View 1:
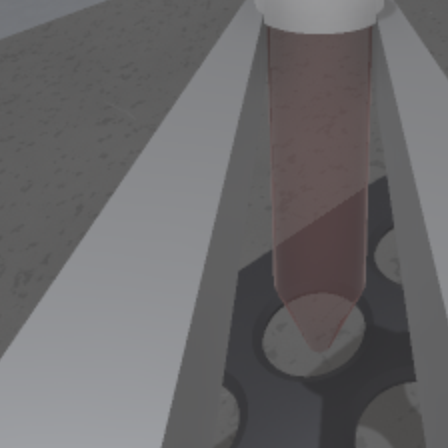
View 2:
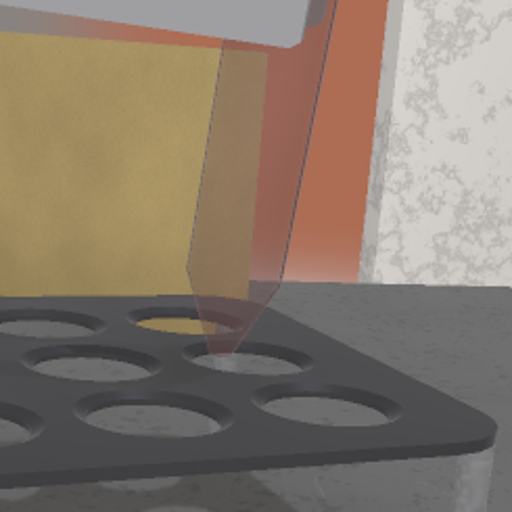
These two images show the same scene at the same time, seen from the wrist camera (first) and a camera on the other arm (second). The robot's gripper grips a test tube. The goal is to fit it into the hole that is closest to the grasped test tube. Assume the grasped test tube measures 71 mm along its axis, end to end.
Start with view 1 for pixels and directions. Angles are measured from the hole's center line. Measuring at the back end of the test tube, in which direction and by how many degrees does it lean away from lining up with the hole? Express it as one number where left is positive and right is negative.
-12°
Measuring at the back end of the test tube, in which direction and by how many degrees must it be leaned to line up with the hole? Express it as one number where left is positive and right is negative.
+12°
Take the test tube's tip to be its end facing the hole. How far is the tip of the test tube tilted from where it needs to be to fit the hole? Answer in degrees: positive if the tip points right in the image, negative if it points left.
-12°
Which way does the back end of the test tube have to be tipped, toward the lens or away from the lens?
Toward the lens
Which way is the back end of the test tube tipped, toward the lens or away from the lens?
Away from the lens
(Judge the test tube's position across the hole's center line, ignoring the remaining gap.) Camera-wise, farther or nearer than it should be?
Nearer
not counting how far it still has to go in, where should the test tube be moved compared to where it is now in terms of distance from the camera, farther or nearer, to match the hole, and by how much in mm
farther, 4.7 mm
